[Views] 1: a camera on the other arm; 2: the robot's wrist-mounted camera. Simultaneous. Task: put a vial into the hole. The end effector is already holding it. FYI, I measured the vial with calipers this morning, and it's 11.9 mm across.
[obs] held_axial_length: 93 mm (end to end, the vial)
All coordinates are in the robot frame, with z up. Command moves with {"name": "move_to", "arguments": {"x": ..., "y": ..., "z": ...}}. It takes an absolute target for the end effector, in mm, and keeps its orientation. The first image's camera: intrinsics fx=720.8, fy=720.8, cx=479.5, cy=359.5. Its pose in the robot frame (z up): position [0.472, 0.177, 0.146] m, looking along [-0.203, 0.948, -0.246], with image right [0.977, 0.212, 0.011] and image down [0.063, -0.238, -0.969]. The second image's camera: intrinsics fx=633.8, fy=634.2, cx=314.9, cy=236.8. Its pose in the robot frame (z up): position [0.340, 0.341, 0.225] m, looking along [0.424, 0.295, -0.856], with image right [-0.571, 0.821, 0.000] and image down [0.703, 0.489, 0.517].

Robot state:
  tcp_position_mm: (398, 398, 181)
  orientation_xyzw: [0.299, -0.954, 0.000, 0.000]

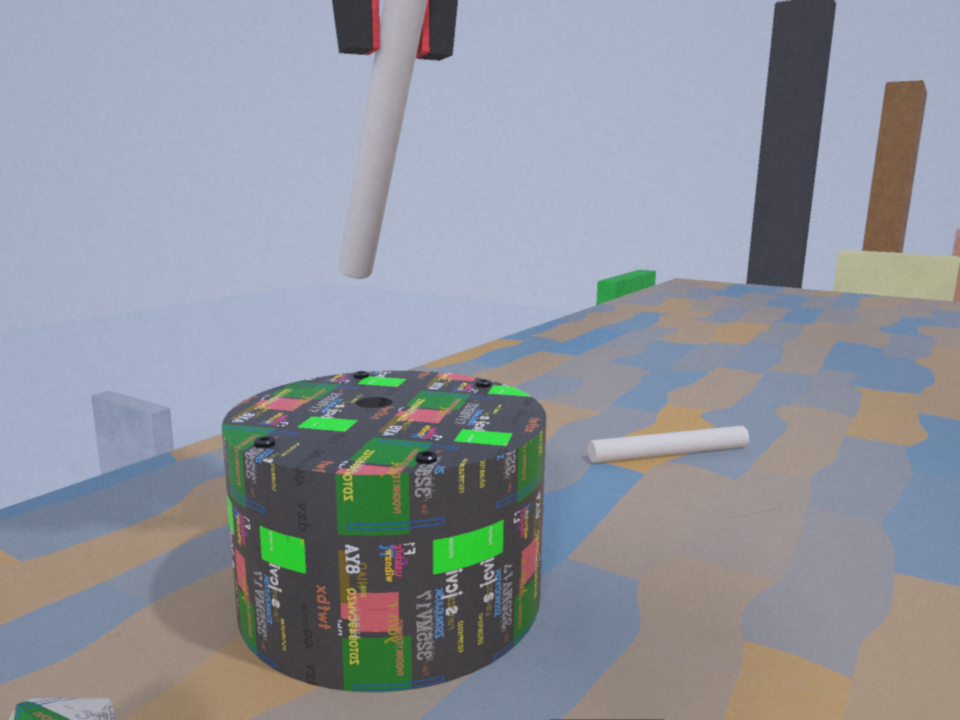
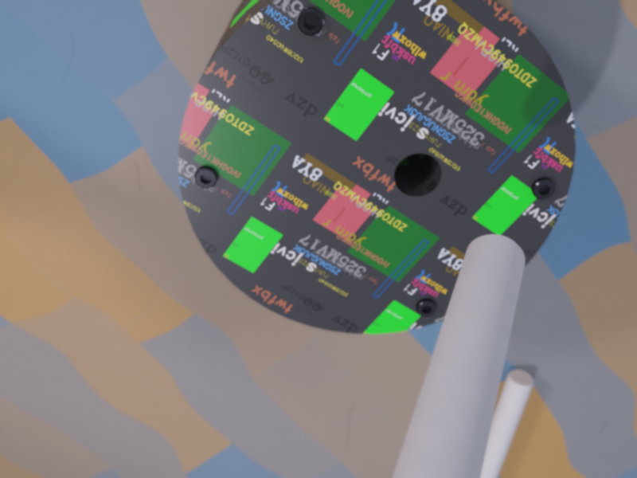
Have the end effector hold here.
{"name": "move_to", "arguments": {"x": 398, "y": 398, "z": 181}}
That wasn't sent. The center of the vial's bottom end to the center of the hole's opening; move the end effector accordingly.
{"name": "move_to", "arguments": {"x": 406, "y": 392, "z": 136}}
